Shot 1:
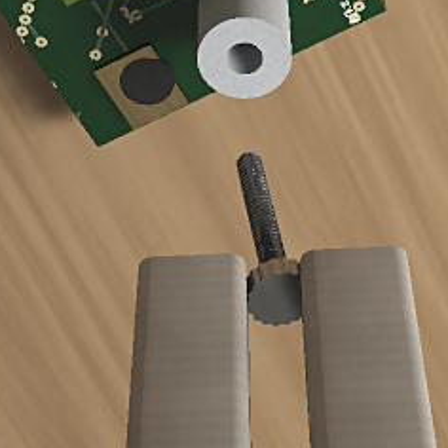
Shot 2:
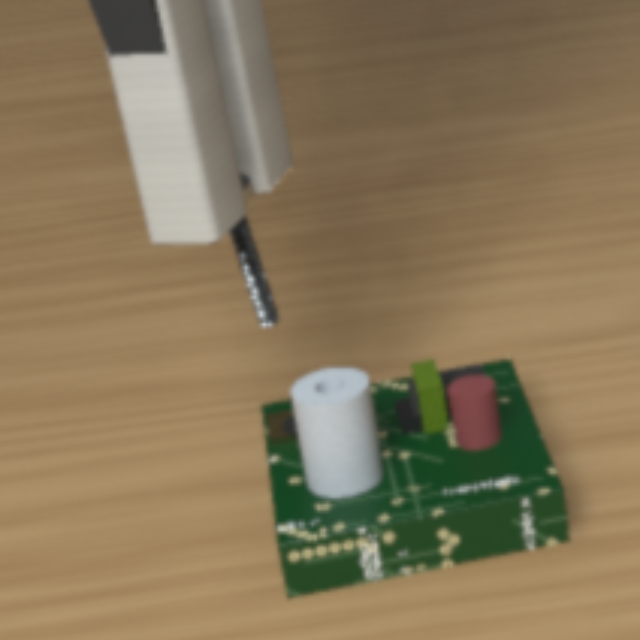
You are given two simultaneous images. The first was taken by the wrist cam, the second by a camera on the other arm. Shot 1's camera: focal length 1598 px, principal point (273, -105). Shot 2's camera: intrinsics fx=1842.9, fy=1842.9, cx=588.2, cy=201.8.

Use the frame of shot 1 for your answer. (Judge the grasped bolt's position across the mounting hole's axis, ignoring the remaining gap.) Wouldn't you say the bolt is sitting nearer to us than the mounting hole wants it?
No

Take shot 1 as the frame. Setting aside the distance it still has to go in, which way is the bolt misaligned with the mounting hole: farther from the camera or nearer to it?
Farther

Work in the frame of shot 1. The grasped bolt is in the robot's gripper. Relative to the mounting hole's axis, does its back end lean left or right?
right

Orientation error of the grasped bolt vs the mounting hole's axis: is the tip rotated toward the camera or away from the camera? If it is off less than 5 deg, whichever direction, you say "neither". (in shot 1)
neither

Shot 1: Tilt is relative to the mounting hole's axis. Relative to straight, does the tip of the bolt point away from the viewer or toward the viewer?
toward

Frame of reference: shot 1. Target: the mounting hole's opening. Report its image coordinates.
(244, 58)

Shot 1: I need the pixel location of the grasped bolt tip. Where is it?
(248, 161)

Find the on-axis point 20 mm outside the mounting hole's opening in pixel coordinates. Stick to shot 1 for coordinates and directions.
(246, 159)

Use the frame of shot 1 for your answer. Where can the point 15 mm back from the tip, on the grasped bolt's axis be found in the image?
(270, 252)

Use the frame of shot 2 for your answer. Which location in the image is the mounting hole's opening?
(330, 386)

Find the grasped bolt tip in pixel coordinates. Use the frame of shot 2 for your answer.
(270, 321)

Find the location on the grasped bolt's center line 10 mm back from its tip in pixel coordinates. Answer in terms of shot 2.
(249, 261)

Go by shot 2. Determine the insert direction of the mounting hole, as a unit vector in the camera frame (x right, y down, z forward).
[0.09, 0.92, 0.38]

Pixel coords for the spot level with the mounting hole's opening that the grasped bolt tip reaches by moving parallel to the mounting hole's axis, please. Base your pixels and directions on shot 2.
(281, 384)

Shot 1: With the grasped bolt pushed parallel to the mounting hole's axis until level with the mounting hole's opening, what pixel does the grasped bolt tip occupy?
(247, 112)
